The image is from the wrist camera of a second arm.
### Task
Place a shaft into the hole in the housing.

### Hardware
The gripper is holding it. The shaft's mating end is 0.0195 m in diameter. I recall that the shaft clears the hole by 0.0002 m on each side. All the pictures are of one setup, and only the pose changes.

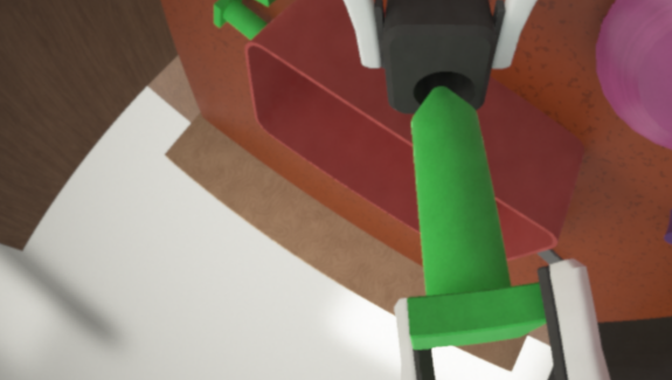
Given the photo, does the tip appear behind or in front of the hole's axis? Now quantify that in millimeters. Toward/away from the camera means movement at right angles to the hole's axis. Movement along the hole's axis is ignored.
1 mm in front
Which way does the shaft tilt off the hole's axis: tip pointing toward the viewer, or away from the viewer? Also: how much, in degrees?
3° away
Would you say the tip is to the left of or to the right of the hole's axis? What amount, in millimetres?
1 mm left
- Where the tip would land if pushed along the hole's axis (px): (440, 90)

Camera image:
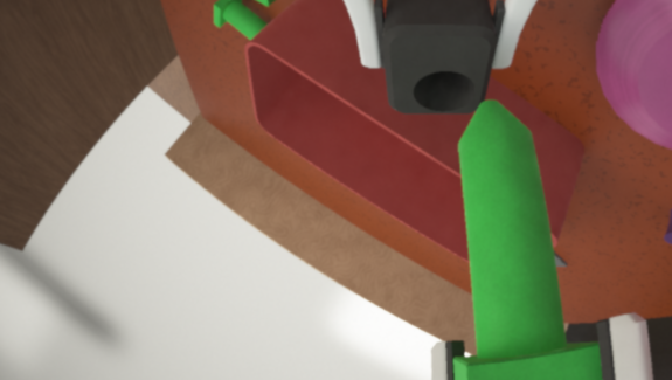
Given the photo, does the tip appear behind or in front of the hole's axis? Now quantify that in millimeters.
8 mm in front
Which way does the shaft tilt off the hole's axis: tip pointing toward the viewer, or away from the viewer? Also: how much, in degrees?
3° toward
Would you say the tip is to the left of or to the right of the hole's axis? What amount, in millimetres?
13 mm right
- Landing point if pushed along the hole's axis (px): (484, 71)
